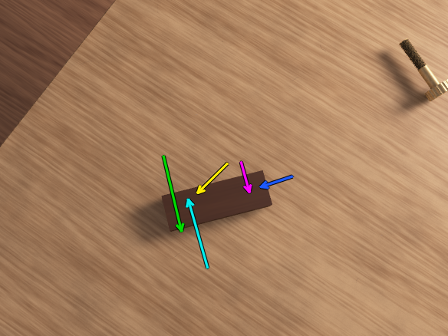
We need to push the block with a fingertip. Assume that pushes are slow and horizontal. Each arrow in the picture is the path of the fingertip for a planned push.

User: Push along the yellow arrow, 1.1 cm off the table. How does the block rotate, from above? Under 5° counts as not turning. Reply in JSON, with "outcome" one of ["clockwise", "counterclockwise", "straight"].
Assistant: {"outcome": "counterclockwise"}
